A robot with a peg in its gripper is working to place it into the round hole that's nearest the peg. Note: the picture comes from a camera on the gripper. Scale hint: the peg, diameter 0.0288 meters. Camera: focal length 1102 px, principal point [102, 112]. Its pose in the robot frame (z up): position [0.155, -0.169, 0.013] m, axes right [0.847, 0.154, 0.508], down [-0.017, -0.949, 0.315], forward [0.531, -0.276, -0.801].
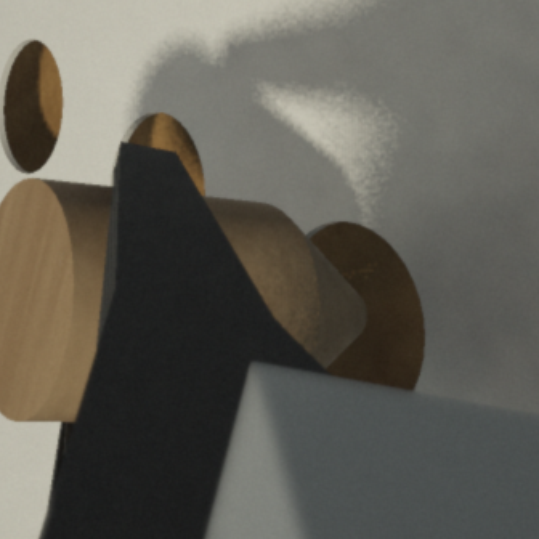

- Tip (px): [352, 315]
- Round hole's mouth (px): [344, 323]
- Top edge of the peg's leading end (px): [351, 293]
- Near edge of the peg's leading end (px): [366, 313]
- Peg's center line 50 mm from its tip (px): [26, 297]
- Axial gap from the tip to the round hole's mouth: 4.6 mm
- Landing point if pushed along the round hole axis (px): [375, 312]
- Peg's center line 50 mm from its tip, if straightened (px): [43, 344]
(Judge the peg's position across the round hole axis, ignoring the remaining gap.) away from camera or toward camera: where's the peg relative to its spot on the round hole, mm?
toward camera, 6.3 mm
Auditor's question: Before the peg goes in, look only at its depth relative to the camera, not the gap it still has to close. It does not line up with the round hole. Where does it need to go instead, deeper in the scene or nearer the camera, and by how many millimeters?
Deeper in the scene, 6.3 mm
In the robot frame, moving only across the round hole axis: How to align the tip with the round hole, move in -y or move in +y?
-y
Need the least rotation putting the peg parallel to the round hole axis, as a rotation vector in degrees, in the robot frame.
[0, 7, 3]
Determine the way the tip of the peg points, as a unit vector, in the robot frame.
[0.99, -0.11, 0.13]
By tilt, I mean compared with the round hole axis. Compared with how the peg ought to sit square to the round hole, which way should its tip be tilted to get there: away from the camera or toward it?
Away from the camera
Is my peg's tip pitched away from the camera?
No.
